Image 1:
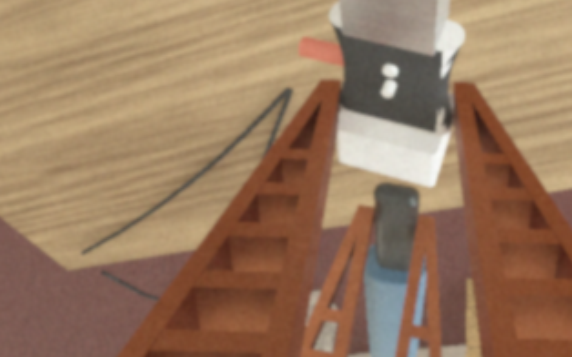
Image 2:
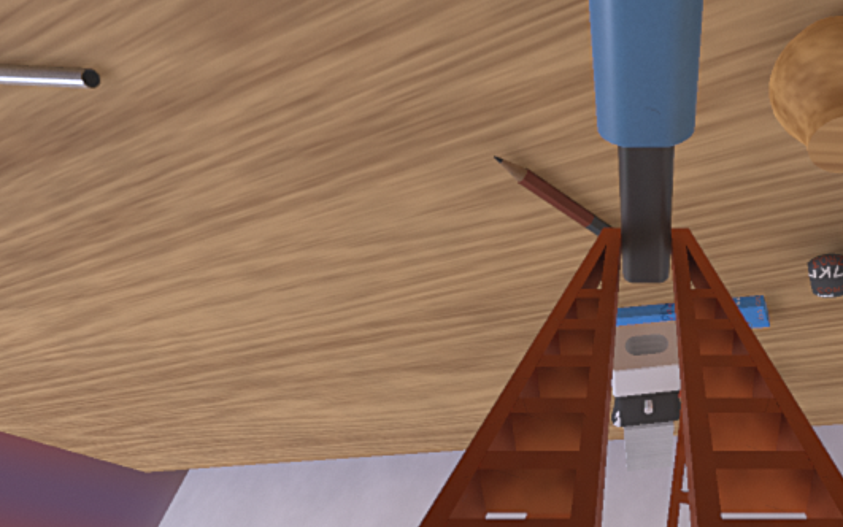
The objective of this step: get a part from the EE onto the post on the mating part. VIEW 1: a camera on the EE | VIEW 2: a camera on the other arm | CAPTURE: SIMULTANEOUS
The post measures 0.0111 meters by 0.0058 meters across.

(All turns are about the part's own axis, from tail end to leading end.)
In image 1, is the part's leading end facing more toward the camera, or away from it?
away
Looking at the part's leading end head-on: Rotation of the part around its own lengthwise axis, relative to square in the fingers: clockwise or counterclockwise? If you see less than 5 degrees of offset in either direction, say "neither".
counterclockwise
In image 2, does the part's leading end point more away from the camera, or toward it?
toward
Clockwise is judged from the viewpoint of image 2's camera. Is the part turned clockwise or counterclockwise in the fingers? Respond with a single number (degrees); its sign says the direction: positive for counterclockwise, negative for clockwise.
16.1
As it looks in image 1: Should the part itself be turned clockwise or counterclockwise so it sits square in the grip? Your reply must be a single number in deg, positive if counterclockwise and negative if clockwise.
16.1
